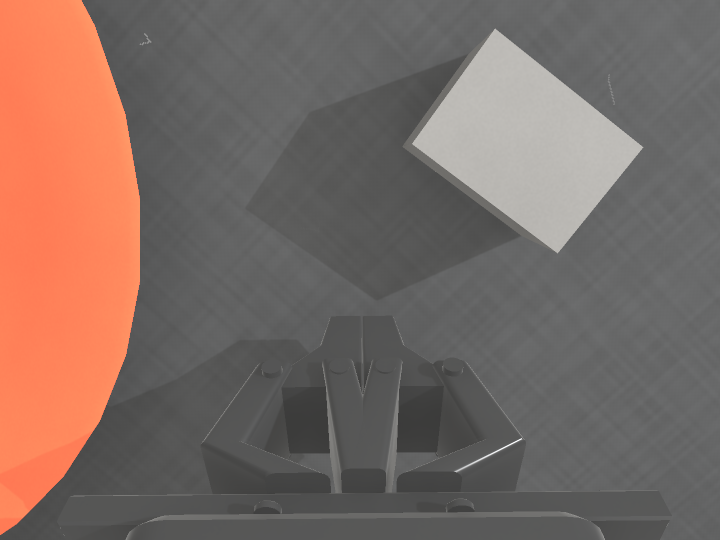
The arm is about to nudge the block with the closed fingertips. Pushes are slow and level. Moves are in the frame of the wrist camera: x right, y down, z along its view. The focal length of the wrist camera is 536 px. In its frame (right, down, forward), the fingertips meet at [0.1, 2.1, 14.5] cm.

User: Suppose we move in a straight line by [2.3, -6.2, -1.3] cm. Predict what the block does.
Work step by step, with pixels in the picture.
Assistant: The push goes from [362, 348] to [457, 103].
In the picture, it goes mostly up.
The center of mass is at [510, 146].
The push's line passes left of the center of mass.
Pushing up, left of the center of mass, turns it clockwise.
Answer: It slides, and turns clockwise by about 35° (seen from above).
